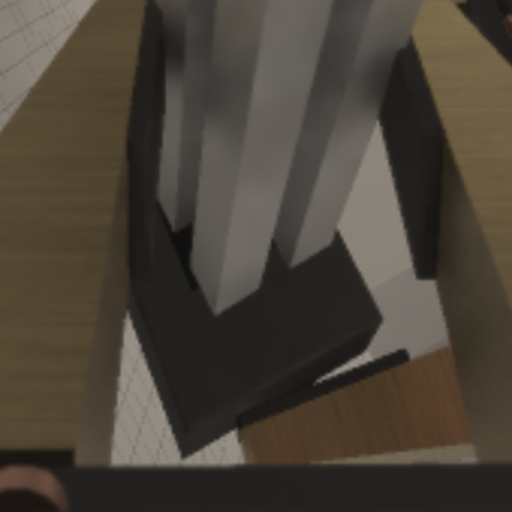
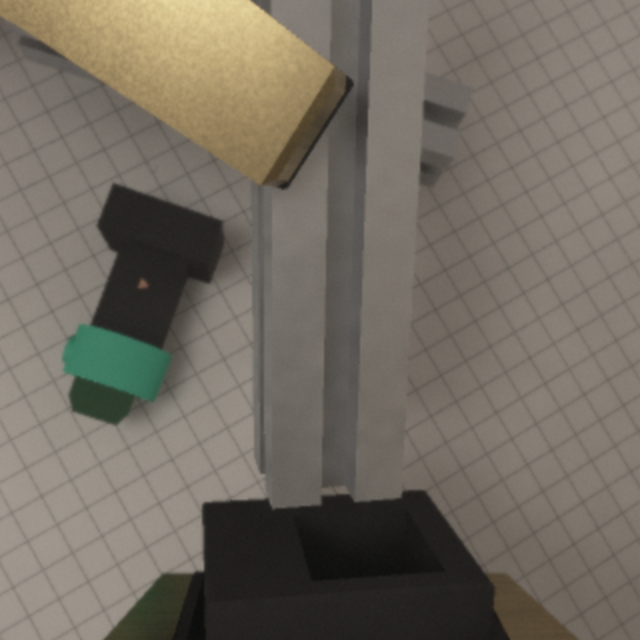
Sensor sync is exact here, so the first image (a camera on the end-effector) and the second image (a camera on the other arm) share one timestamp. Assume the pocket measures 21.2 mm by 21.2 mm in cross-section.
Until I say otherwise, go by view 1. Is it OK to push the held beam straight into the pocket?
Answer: Not yet. Roll the held beam 3° clockwise, as seen from its back end. Shift the held beam 3 mm to the left and 6 mm away from the viewer. Then slide it straight in.

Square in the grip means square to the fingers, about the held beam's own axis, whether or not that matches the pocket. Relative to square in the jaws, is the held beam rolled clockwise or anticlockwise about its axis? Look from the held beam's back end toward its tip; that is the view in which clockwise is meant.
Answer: Anticlockwise
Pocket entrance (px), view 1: (223,195)
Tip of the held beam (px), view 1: (240,215)
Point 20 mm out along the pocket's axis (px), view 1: (230,148)
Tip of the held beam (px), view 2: (322,475)
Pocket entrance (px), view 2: (363,541)
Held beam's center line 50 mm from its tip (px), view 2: (329,155)
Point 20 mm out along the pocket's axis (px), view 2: (368,430)
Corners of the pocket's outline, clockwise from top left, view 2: (292,515), (406,509), (445,571), (311,581)
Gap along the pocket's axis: 12 mm
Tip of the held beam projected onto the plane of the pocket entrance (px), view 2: (321,540)
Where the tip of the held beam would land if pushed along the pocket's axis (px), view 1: (235,240)
